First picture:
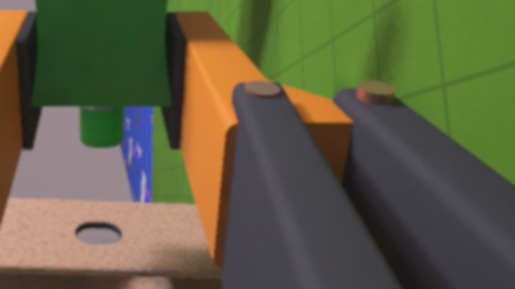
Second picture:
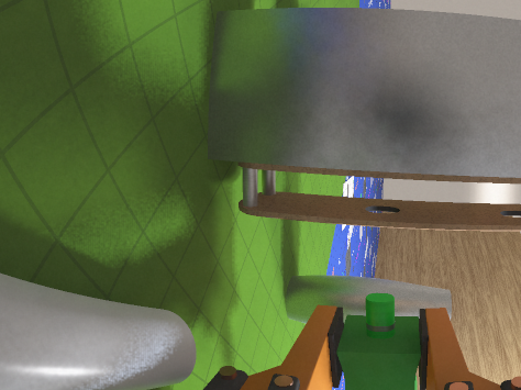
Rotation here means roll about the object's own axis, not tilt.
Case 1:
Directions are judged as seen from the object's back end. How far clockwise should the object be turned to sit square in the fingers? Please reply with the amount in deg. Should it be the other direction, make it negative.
0
